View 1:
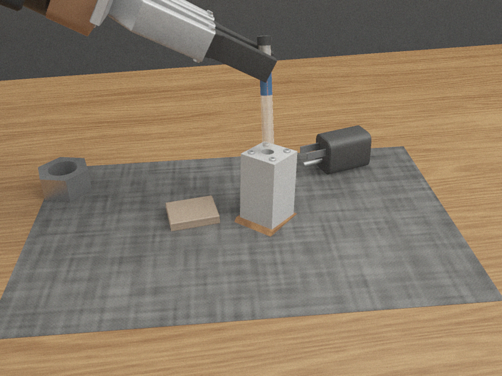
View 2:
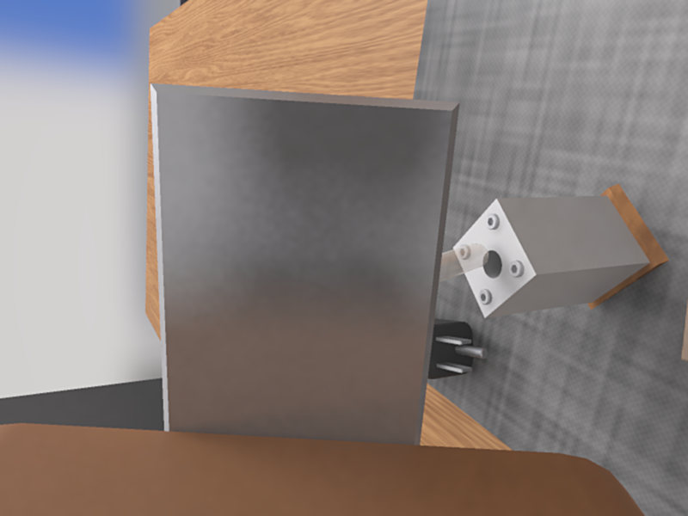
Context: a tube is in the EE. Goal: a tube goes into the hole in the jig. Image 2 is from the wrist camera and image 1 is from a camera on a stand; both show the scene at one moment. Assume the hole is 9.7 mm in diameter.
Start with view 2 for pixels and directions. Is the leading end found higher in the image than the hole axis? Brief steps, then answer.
Leading end at (484, 252), hole at (492, 264)
Gap along the axis ≈ 3.9 mm
Pushed straight in, it lands at (494, 251)
Its miss has a component of 12.6 px up in the image
Scale that way ≈ 2.95 px/mm
Offset = 12.6 / 2.95 = 4.3 mm
Answer: Yes
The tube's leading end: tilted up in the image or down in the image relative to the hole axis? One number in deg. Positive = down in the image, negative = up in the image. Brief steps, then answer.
Leading end at (484, 252)
10 mm back along its center line: (461, 260)
If it were straight, that would be at (460, 254)
The difference has a component of 6.3 px down in the image
At about 3.05 px/mm, that's 6.3 / 3.05 = 2.1 mm
Its tail end leans asin(2.1 / 10) = 12° that way, so its leading end points up in the image
Answer: -12
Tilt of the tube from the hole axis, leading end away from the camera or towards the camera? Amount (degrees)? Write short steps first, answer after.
If it were straight, the tube would be seen about 50° from end-on
It's seen about 52° from end-on
Its tail end leans 52 - 50 = 2° away from the camera, so its leading end points towards the camera
Answer: Towards, 2°
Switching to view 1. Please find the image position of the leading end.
(268, 149)
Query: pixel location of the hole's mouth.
(267, 151)
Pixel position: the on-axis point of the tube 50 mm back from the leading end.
(265, 79)
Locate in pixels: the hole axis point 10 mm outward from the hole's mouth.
(268, 139)
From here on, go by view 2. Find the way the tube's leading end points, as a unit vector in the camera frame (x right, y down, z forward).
[0.87, -0.28, 0.40]
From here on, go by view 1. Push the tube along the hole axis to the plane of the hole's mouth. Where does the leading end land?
(268, 154)
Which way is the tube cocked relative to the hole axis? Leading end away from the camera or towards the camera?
Towards
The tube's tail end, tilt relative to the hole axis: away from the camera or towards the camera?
Away
